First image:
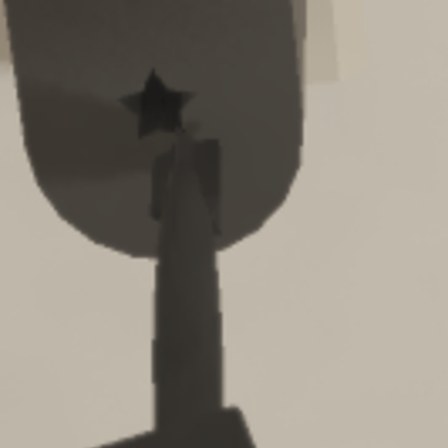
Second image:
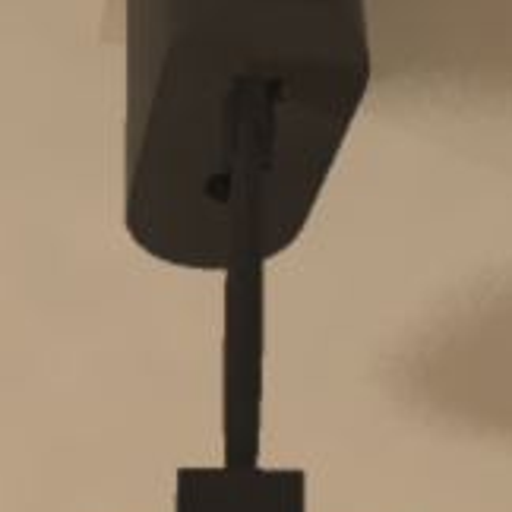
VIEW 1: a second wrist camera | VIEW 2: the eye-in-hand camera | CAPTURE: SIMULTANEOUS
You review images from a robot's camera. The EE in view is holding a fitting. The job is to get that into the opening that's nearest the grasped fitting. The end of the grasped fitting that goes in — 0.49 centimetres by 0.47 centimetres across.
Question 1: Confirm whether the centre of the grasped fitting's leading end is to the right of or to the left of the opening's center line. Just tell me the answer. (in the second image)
left
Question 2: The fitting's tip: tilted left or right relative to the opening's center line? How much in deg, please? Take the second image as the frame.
right, 3°
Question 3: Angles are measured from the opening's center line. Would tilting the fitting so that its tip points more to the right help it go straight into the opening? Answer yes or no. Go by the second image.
no
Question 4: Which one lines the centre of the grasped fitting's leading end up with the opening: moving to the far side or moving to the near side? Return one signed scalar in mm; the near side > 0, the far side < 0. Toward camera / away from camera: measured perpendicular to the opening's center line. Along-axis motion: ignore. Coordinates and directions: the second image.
-3.3
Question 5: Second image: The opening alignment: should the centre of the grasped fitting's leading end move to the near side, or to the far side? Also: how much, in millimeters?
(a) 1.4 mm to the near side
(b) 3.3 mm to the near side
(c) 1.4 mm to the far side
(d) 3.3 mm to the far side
d
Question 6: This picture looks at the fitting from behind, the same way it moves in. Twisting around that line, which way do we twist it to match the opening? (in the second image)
Clockwise.
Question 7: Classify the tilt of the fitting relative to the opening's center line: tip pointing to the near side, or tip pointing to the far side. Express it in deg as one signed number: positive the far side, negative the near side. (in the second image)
1
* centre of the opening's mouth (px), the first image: (156, 108)
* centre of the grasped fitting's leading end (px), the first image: (189, 157)
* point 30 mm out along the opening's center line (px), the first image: (115, 323)
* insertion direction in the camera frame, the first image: [0.04, -0.31, 0.95]
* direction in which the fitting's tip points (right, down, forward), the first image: [-0.02, -0.31, 0.95]
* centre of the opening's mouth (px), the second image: (262, 92)
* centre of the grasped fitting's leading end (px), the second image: (248, 90)
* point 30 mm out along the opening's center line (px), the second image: (278, 356)
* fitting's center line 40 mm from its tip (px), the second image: (241, 465)
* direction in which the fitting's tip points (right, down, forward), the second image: [0.02, -0.88, 0.47]
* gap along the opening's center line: 2.5 mm
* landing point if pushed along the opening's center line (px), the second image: (247, 69)
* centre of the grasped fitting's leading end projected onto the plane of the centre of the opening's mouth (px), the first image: (192, 142)
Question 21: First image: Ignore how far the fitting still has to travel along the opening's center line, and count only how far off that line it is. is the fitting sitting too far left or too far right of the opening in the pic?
too far right
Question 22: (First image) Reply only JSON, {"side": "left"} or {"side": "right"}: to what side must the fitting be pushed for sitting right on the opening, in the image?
{"side": "left"}
